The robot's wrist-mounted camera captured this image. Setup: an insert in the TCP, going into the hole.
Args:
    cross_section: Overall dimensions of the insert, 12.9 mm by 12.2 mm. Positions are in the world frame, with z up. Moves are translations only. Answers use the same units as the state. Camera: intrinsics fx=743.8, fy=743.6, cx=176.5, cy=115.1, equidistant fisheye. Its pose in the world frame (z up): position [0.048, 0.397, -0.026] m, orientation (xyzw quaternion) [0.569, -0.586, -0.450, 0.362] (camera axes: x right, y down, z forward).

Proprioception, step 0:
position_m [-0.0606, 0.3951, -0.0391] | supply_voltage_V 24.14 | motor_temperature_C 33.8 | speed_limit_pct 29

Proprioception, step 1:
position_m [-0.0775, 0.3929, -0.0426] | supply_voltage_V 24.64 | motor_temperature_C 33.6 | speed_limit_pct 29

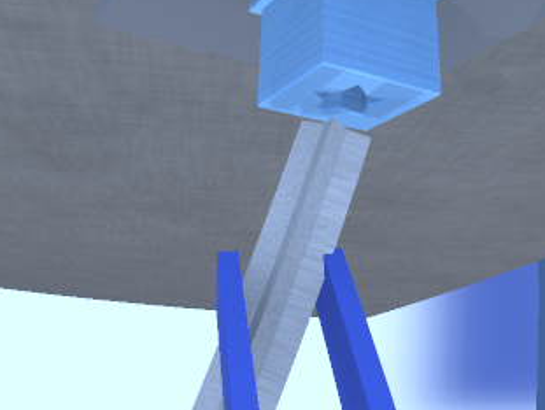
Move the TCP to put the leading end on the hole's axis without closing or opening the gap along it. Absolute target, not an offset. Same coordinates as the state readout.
[-0.0763, 0.3914, -0.0426]

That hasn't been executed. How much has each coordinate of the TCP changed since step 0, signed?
[-0.0169, -0.0022, -0.0035]

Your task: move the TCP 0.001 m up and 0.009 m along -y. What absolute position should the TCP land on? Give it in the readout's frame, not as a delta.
[-0.0775, 0.3839, -0.0416]
